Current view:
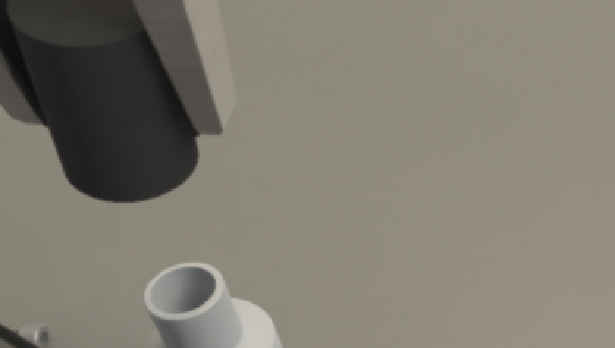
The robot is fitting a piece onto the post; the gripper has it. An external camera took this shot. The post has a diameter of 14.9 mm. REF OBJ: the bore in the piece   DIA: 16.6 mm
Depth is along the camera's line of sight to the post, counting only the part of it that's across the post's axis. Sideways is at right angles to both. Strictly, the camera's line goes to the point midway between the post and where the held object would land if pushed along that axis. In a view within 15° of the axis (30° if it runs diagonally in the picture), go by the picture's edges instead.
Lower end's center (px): (132, 159)
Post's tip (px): (183, 289)

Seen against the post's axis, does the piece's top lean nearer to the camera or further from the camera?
Nearer

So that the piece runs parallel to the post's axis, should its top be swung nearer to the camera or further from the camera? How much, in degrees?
Further, 4.4°
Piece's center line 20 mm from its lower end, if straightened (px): (85, 59)

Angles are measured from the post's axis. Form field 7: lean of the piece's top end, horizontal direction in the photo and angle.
Right, 6.7°

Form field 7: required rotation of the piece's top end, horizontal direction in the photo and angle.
Left, 6.7°
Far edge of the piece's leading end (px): (114, 121)
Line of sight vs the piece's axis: 49.3°
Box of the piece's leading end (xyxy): [63, 118, 198, 204]
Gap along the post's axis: 32.8 mm

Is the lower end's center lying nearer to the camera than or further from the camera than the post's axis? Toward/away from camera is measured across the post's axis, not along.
Nearer
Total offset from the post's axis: 2.1 mm
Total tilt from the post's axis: 8.0°
